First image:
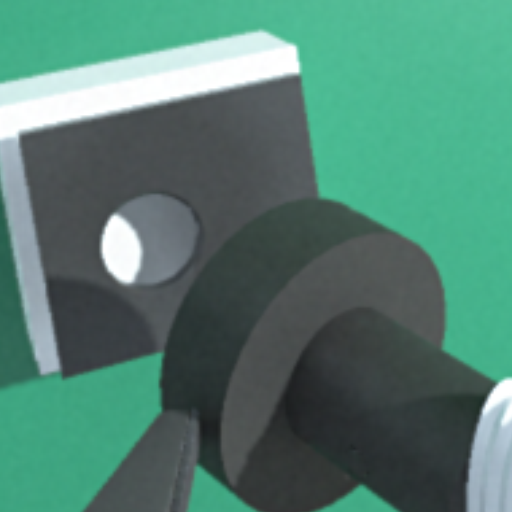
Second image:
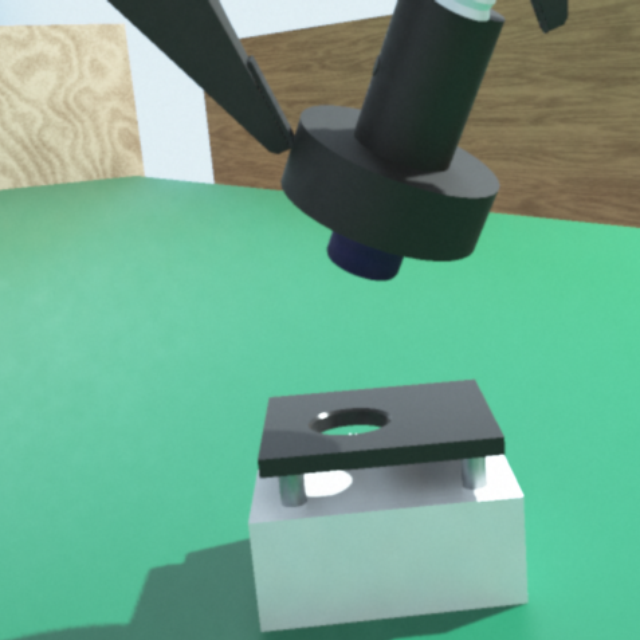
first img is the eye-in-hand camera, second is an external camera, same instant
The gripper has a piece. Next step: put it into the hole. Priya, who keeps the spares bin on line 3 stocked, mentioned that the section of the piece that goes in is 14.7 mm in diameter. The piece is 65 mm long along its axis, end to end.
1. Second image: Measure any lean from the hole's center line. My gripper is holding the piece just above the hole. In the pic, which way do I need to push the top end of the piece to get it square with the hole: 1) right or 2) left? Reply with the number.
2
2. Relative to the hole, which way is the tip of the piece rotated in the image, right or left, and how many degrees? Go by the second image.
Left, 22.0 degrees
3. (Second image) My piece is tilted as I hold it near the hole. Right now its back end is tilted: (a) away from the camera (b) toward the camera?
b
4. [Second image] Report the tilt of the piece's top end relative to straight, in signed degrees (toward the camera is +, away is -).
+15.0°
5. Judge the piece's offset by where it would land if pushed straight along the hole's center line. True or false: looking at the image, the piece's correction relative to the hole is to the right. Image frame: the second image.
False
